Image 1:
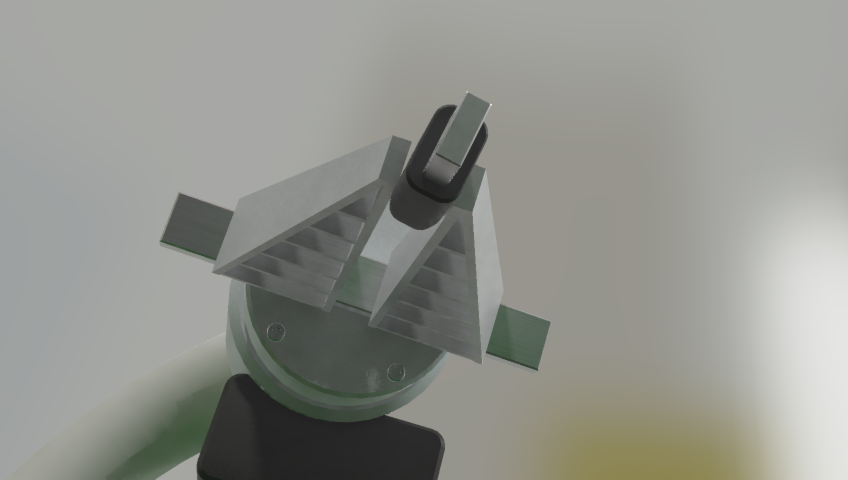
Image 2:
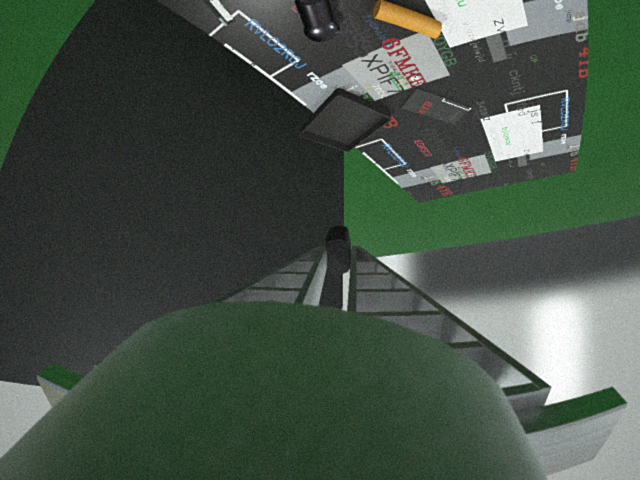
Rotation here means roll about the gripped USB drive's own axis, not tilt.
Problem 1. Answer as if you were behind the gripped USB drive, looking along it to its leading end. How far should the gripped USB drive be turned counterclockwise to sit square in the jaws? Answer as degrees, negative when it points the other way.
-8.5
